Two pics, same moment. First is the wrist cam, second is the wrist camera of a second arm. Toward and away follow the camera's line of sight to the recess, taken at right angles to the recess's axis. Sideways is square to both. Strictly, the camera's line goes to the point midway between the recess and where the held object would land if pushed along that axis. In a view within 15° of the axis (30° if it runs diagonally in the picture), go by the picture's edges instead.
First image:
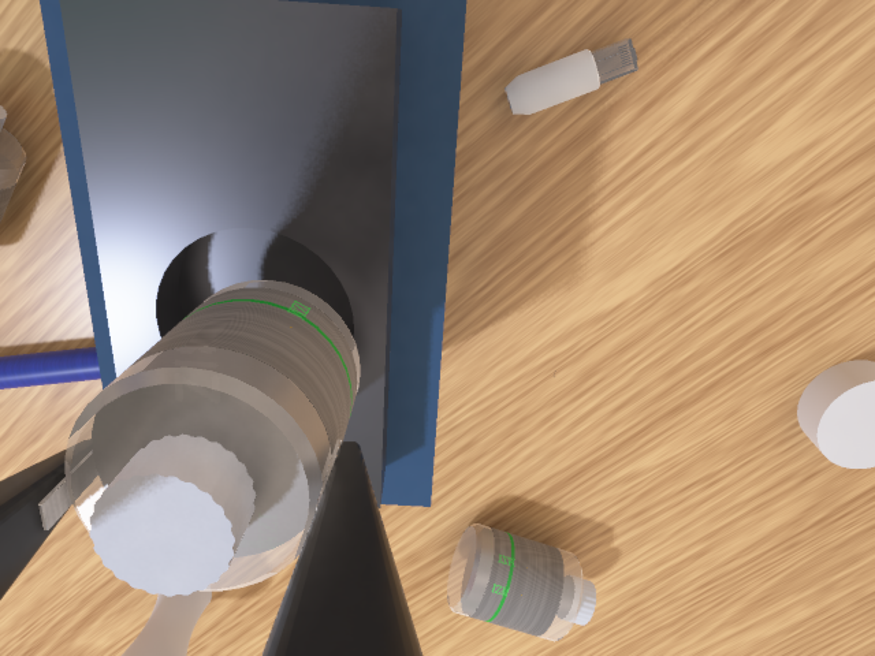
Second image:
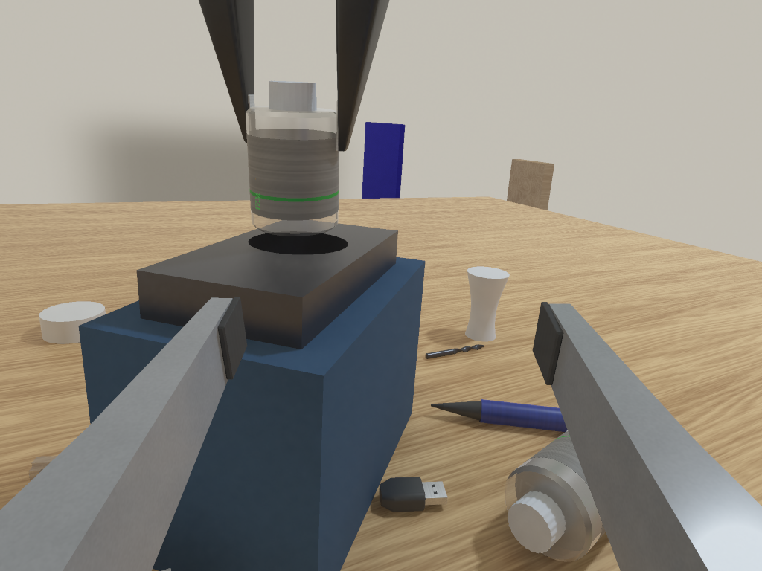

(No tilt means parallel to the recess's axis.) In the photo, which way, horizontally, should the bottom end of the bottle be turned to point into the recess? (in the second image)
Left

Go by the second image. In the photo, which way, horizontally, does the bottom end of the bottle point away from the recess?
Right

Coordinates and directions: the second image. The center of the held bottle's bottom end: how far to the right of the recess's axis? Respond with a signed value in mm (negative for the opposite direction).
-2

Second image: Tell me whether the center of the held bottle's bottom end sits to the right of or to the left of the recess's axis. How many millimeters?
Left, 2 mm

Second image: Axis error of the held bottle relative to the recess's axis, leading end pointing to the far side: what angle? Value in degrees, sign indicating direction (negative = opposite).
5

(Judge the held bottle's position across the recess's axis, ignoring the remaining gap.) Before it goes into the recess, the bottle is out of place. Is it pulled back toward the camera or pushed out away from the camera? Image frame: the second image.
Pushed out

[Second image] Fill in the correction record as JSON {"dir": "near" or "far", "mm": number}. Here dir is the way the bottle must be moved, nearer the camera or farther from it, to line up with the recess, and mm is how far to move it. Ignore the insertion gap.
{"dir": "near", "mm": 9}
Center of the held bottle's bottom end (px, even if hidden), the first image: (272, 363)
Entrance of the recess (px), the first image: (255, 323)
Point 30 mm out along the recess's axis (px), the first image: (219, 382)
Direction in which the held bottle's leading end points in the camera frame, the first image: [0.01, -0.33, 0.94]
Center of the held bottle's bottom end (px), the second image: (295, 224)
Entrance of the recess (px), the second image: (298, 242)
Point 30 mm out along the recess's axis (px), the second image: (299, 181)
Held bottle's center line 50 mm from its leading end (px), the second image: (293, 123)
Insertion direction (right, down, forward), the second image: [-0.06, 0.96, 0.29]
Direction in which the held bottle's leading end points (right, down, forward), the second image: [-0.05, 0.93, 0.37]
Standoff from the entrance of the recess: 7 mm
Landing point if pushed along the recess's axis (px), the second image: (295, 237)
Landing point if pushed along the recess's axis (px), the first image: (278, 351)
